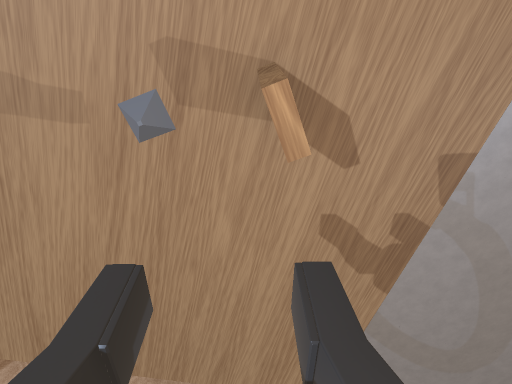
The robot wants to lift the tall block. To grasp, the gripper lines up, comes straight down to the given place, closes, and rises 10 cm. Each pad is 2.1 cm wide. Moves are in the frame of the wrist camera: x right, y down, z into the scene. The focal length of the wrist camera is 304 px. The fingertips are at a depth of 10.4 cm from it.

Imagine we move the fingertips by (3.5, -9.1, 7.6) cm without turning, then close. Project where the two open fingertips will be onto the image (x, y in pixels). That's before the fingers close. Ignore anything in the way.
(253, 92) and (335, 92)

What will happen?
It's held firmly, and lifts cleanly.
